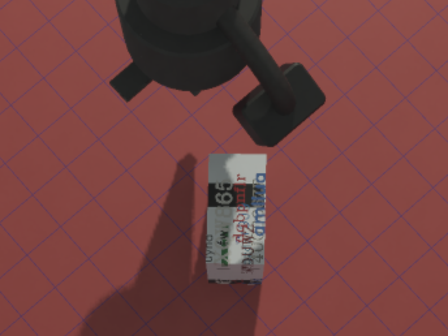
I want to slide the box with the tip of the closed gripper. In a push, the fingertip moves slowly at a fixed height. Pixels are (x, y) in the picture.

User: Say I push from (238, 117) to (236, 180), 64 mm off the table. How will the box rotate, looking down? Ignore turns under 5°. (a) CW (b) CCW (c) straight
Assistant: c

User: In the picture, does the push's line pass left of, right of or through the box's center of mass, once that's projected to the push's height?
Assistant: Through it

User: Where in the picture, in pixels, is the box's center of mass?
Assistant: (236, 221)

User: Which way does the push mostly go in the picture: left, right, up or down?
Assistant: down
